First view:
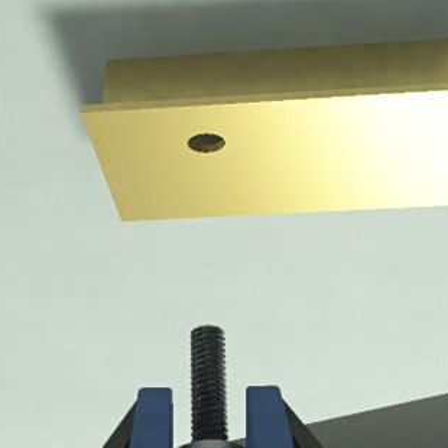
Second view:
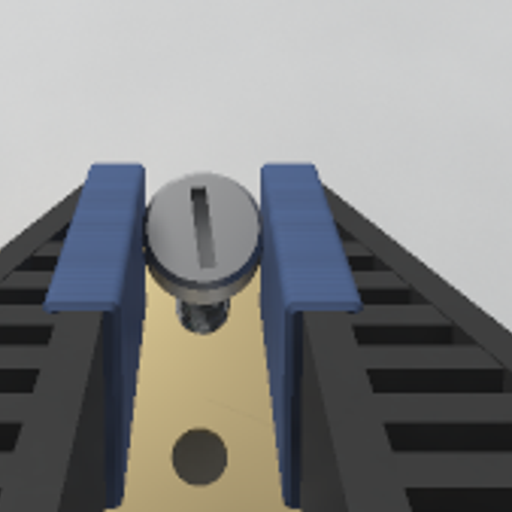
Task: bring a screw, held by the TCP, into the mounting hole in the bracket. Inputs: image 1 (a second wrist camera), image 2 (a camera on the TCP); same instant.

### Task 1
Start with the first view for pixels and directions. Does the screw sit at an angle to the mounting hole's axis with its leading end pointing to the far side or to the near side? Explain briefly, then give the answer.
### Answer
Leading end at (207, 332)
10 mm back along its center line: (208, 393)
If it were straight, that would be at (208, 396)
The difference has a component of 2.2 px to the near side
At about 1.68 px/mm, that's 2.2 / 1.68 = 1.3 mm
Its tail end leans asin(1.3 / 10) = 7° that way, so its leading end points to the far side
Answer: Far side
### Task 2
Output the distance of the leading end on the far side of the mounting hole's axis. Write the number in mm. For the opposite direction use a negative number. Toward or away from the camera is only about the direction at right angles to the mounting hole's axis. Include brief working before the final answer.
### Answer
The first view: leading end at (207, 332), mounting hole at (206, 143)
The second view: leading end at (202, 308), mounting hole at (199, 456)
Let g be the gap along the axis, d the offset away from the first view's camera, and s the offset to the right in the first view
s ≈ -0.4 mm
In the first view it looks 31.4 mm out along the axis: 0.86 g + 0.51 d = 31.4
In the second view it looks 14.8 mm out along the axis: 0.32 g + 0.95 d - 0.01 s = 14.8
Solving: g = 34.1 mm, d = 4.1 mm
Answer: +4.1
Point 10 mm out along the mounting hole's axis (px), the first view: (207, 190)
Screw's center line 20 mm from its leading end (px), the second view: (202, 239)
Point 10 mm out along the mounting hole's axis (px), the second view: (199, 428)
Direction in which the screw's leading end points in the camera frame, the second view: [0.00, 0.56, 0.83]
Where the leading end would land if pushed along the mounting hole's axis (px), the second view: (202, 423)
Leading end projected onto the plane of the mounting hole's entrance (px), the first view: (204, 154)
